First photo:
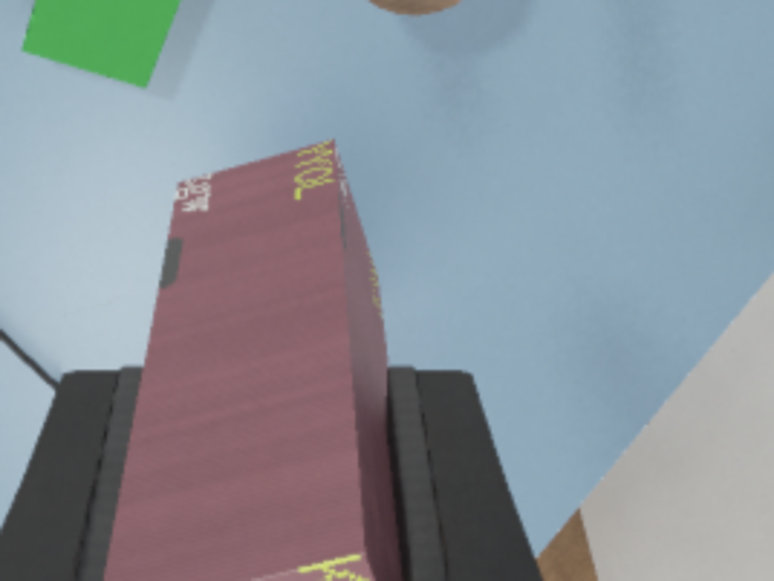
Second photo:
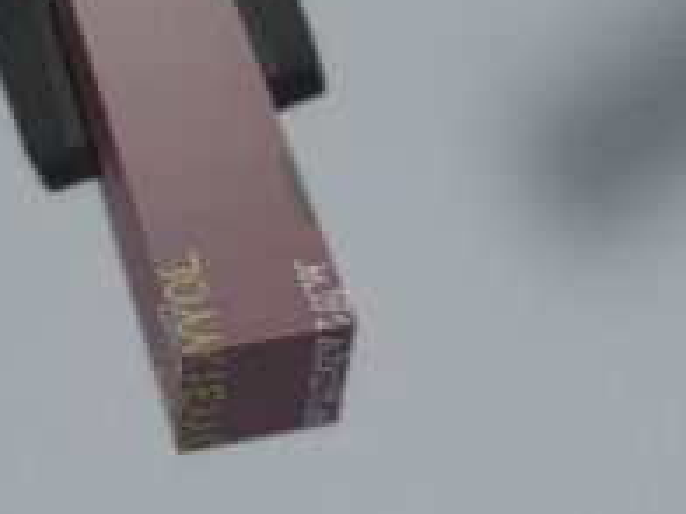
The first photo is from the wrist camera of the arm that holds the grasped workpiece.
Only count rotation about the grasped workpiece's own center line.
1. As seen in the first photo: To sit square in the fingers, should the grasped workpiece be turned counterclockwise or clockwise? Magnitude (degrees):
clockwise, 17 degrees
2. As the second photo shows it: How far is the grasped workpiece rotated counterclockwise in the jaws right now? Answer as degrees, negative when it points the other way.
-17
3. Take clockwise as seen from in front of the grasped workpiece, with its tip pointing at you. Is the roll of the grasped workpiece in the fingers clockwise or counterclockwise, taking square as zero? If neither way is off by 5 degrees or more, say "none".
clockwise
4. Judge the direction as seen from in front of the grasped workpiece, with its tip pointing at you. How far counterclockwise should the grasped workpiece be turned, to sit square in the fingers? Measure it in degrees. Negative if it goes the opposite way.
17
